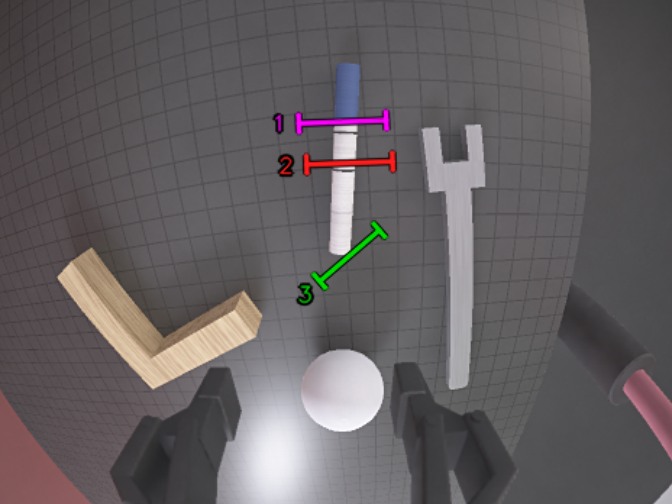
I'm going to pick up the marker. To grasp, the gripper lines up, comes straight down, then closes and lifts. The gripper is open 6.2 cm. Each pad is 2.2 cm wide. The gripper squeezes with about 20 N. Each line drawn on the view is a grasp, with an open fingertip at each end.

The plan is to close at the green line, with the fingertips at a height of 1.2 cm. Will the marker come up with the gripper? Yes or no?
No
